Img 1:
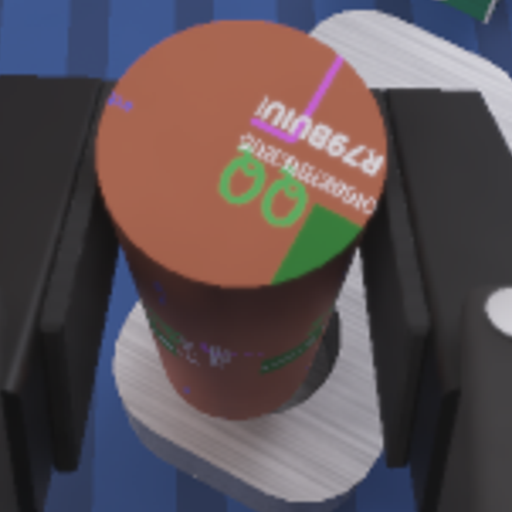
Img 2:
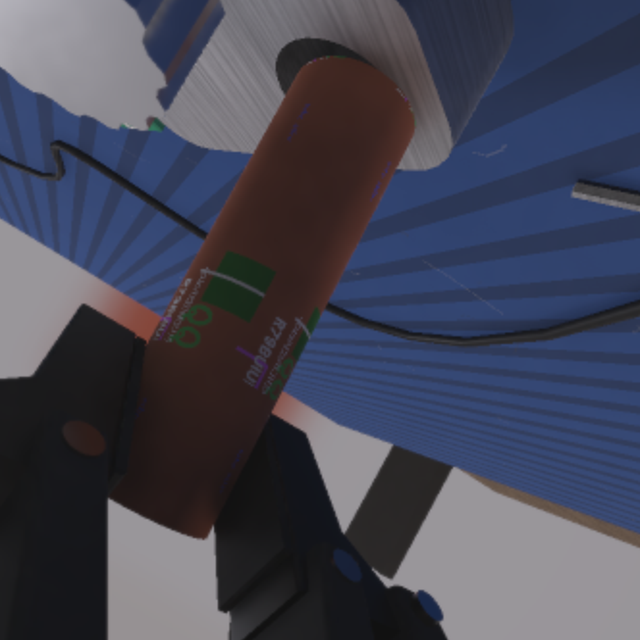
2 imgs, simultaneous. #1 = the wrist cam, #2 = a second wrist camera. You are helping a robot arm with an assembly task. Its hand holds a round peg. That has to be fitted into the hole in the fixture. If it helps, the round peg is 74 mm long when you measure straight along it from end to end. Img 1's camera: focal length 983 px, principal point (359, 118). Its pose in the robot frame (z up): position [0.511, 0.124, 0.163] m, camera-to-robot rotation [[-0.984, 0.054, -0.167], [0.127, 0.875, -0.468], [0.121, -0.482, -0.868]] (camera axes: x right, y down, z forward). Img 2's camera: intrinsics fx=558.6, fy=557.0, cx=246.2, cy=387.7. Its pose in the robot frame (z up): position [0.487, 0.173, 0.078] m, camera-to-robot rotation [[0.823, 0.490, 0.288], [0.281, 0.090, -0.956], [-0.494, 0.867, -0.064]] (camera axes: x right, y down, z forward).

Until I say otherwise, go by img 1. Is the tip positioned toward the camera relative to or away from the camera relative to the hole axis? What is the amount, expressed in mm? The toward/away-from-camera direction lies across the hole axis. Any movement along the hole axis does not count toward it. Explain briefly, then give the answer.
Img 1: tip at (238, 341), hole at (259, 331)
Img 2: tip at (352, 111), hole at (337, 97)
Let g be the gap along the axis, d the offset away from img 1's camera, and s the offset to the right in img 1
s ≈ -2.9 mm
In img 1 it looks -1.6 mm out along the axis: 0.29 g + 0.96 d + 0.03 s = -1.6
In img 2 it looks 0.5 mm out along the axis: 0.85 g + 0.5 d - 0.17 s = 0.5
Solving: g = 1.1 mm, d = -1.9 mm
Answer: Toward, 1.9 mm

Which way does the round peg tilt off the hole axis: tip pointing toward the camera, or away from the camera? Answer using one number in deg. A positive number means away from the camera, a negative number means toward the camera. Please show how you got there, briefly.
Tip at (238, 341)
50 mm back along its center line: (241, 237)
If it were straight, that would be at (245, 198)
The difference has a component of 38.2 px toward the camera
At about 9.33 px/mm, that's 38.2 / 9.33 = 4.1 mm
Its tail end leans asin(4.1 / 50) = 5° that way, so its tip points away from the camera
Answer: 5

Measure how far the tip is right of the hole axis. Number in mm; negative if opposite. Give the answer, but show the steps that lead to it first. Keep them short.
Tip at (238, 341), hole at (259, 331)
Gap along the axis ≈ 1.1 mm
Pushed straight in, it lands at (238, 343)
Its miss has a component of 20.3 px left
Scale that way ≈ 6.89 px/mm
Offset = 20.3 / 6.89 = 2.9 mm
Answer: -2.9
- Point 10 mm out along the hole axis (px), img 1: (262, 310)
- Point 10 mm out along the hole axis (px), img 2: (308, 146)
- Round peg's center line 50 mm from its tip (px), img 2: (215, 368)
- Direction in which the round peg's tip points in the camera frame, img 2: [0.46, -0.88, 0.14]
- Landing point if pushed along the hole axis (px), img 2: (355, 105)

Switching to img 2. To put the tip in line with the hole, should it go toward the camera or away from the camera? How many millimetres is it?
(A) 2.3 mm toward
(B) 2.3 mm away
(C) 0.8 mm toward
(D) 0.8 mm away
D
